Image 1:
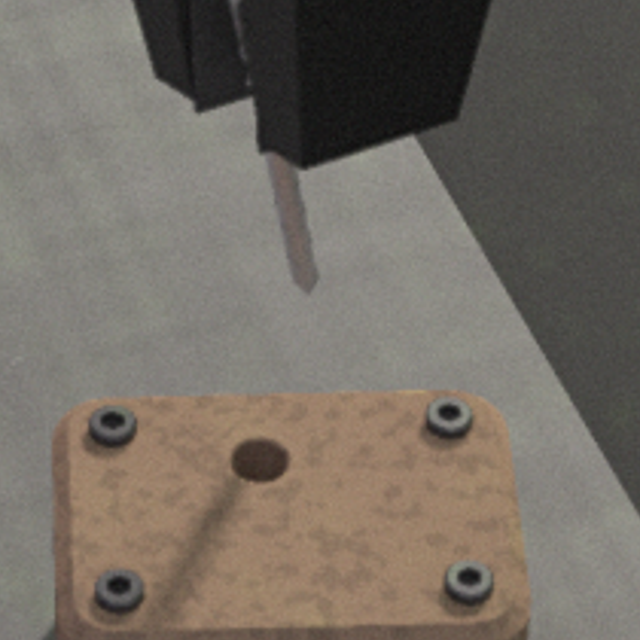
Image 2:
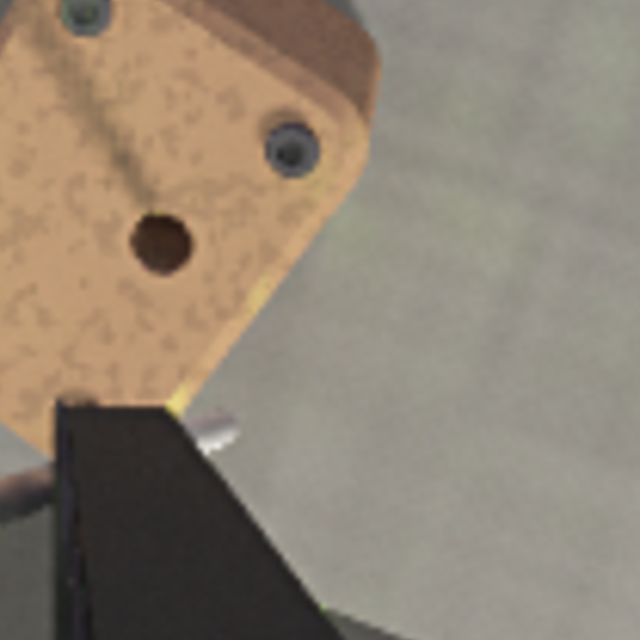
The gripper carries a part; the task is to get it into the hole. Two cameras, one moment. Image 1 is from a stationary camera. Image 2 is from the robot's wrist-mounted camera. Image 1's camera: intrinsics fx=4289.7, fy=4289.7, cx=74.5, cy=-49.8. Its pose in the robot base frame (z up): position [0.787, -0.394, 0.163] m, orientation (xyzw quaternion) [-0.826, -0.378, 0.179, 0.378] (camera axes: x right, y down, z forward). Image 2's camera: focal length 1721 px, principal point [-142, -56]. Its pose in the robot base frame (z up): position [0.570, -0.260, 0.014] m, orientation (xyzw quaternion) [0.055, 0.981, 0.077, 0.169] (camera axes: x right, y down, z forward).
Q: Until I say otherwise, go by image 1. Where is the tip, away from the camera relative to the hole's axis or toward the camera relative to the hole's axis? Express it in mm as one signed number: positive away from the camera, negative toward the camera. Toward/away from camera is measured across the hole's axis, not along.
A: 12.1

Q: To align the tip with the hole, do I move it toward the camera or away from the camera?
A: toward

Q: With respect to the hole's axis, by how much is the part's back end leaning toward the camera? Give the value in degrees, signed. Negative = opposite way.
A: 20

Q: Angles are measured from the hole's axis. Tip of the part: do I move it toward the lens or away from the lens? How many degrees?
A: Toward the lens, 20°

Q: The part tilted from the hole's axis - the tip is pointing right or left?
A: right

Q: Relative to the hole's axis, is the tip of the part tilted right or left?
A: right
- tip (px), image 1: [308, 293]
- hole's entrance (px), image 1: [259, 460]
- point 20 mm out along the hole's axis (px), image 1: [263, 301]
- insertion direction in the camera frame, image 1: [0.01, 0.76, 0.65]
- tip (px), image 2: [236, 422]
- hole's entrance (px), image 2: [161, 243]
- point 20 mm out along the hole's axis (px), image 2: [115, 336]
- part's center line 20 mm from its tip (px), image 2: [142, 453]
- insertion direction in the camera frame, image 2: [0.32, -0.17, 0.93]
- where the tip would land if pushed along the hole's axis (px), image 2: [249, 374]
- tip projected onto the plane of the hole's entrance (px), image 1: [306, 363]
